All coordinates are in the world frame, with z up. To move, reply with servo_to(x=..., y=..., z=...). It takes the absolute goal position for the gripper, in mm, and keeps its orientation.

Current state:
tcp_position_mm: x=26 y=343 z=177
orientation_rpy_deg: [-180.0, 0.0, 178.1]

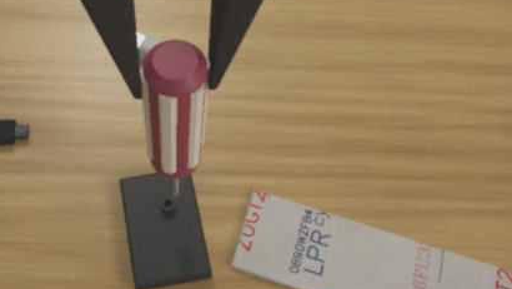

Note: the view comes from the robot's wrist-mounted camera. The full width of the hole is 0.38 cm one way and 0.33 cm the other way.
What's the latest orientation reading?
[-180.0, 0.0, 178.1]
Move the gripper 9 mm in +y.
servo_to(x=26, y=352, z=177)
